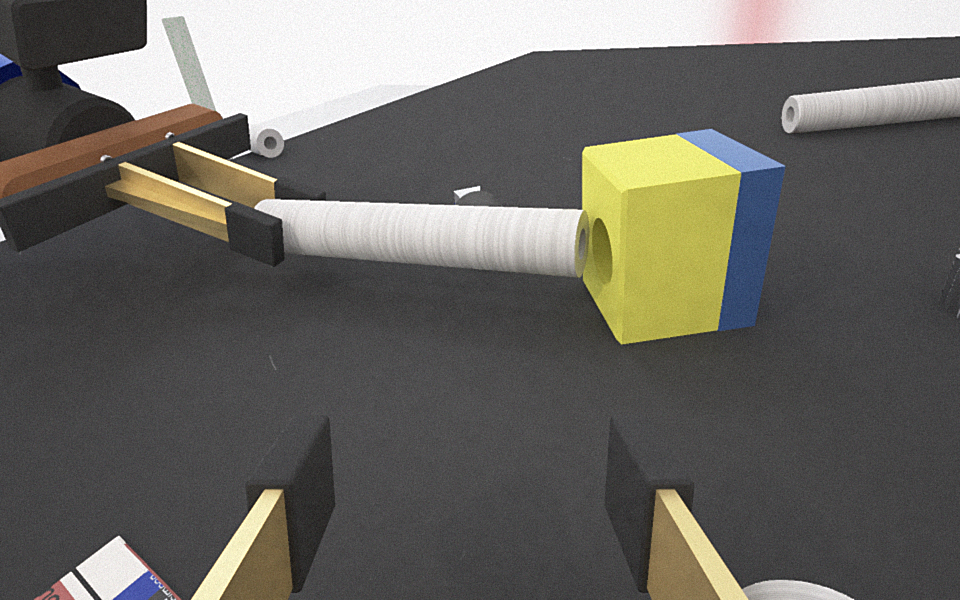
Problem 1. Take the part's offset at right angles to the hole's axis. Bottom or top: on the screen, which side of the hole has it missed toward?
top
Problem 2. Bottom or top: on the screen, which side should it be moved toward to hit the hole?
bottom
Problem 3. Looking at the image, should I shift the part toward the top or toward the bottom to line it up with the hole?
Shift it toward the bottom of the image.
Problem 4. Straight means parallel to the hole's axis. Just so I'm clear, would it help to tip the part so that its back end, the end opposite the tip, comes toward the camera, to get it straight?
Yes
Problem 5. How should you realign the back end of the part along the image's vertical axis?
Tilt it down
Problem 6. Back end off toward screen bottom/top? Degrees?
Toward screen top, 12°
